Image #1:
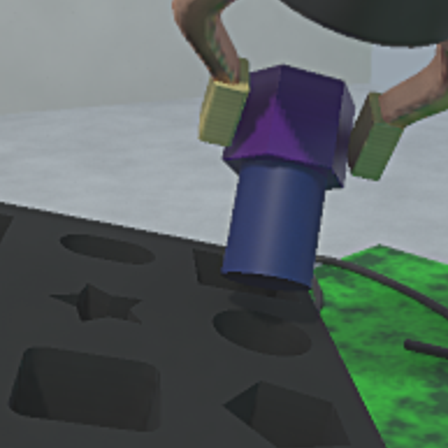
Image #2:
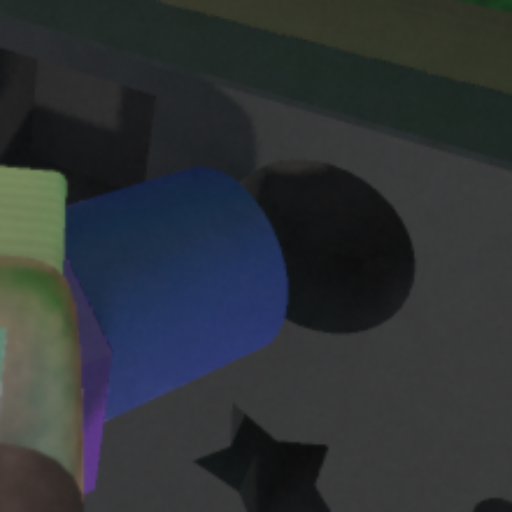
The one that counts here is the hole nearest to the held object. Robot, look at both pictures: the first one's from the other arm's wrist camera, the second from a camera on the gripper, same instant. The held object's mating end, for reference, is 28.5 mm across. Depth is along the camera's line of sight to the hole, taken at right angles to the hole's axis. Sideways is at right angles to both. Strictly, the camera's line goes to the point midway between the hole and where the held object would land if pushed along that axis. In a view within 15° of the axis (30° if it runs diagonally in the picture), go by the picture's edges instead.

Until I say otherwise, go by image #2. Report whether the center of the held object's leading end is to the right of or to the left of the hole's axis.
left
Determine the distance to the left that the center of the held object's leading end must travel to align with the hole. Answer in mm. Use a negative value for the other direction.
-11.9
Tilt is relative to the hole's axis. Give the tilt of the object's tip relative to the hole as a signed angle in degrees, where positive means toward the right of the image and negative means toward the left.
+27°
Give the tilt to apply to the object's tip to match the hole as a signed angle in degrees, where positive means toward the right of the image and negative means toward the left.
-27°
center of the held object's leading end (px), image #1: [266, 282]
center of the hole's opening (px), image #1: [262, 331]
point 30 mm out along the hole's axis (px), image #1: [288, 239]
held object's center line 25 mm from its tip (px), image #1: [278, 205]
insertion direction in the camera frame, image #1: [-0.26, 0.94, 0.22]
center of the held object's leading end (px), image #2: [219, 257]
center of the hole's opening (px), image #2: [315, 247]
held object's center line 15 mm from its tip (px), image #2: [144, 285]
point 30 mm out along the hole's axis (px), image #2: [260, 361]
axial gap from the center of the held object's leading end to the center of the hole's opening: 11.3 mm
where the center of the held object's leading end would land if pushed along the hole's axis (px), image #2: [241, 222]
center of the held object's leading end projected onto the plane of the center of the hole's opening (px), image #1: [257, 315]
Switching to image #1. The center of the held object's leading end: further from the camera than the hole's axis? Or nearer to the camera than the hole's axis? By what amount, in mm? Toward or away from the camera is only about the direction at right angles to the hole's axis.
12.0 mm further
